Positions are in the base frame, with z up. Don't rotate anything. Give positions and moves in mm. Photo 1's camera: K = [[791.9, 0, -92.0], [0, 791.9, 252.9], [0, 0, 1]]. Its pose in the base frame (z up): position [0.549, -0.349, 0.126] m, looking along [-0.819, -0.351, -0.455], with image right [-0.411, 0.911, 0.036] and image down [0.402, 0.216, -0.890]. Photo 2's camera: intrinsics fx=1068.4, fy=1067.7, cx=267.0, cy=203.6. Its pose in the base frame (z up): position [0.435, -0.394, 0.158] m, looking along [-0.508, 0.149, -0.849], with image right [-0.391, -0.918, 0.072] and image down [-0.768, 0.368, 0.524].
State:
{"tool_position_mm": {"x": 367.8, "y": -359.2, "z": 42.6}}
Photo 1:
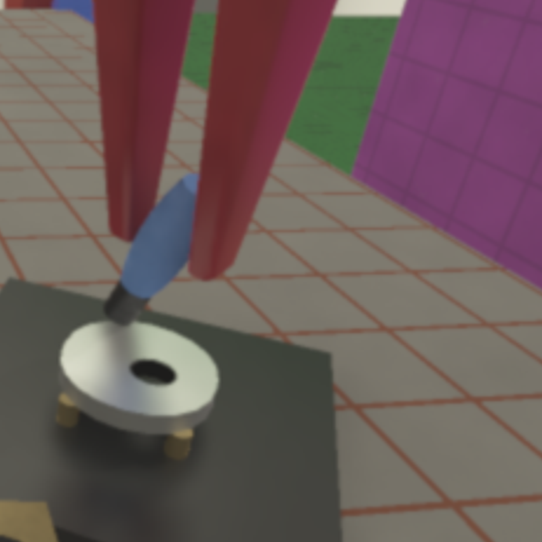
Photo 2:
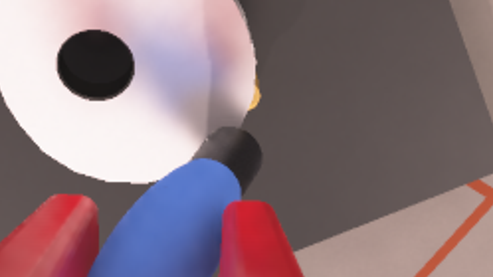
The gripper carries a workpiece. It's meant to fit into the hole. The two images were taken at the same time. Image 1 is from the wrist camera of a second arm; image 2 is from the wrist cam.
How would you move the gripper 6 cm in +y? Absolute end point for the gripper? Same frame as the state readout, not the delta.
{"x": 367.8, "y": -299.2, "z": 42.6}
